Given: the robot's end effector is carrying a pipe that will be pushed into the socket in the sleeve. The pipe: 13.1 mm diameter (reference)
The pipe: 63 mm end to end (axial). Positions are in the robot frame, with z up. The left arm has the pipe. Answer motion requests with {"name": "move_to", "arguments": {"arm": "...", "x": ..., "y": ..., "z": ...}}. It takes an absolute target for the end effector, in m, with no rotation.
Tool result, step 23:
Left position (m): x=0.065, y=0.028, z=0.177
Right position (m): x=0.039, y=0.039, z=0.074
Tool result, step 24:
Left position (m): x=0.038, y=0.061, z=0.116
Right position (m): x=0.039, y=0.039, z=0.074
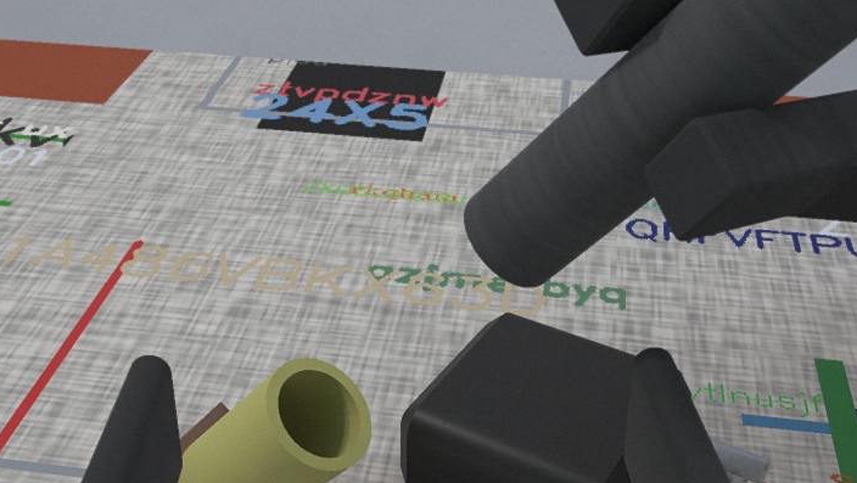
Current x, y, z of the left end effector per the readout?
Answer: x=0.038, y=0.061, z=0.116
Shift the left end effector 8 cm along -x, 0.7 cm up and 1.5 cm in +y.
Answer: {"name": "move_to", "arguments": {"arm": "left", "x": -0.042, "y": 0.076, "z": 0.123}}
